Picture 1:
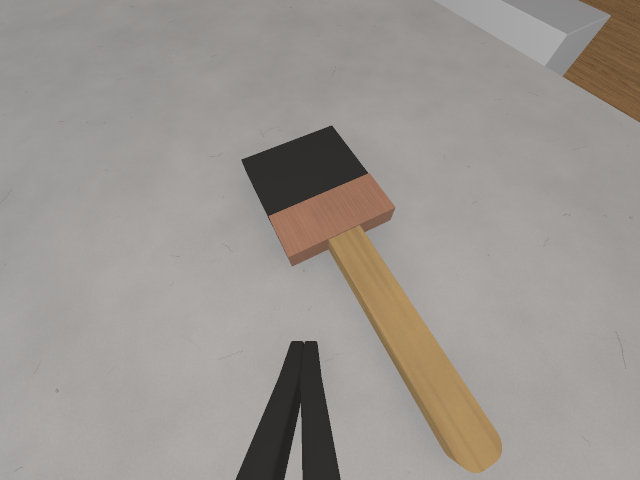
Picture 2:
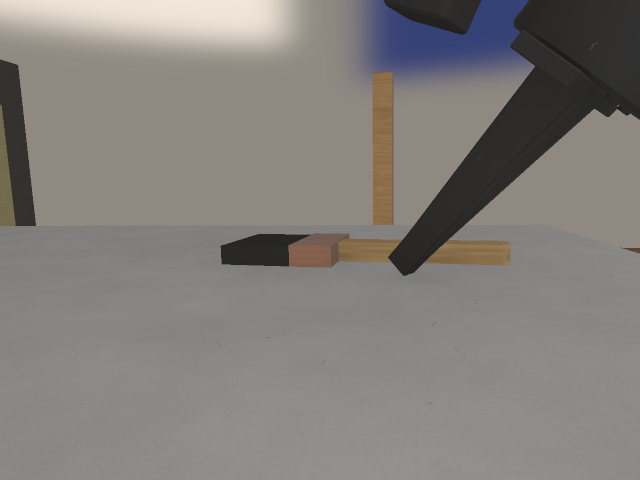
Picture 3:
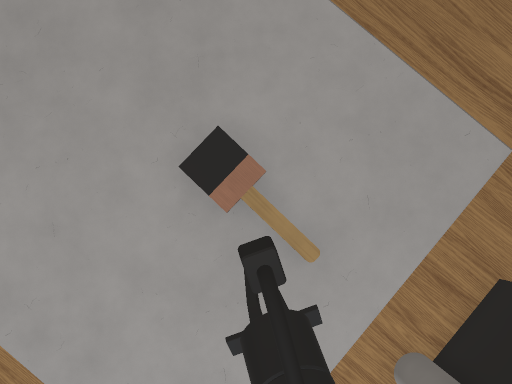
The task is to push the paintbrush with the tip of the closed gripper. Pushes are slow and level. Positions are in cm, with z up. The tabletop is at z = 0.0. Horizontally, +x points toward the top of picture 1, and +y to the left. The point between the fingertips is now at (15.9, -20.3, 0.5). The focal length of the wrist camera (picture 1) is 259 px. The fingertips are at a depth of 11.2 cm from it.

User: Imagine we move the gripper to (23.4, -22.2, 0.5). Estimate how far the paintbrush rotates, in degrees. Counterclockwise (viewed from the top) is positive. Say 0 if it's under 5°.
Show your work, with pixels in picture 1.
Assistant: The push goes from (304, 354) to (341, 206).
In picture 1, it goes mostly up.
The center of mass is at (338, 228).
The push's line passes through the center of mass.
Pushing up, through the center of mass, slides it with almost no turn.
Answer: 0
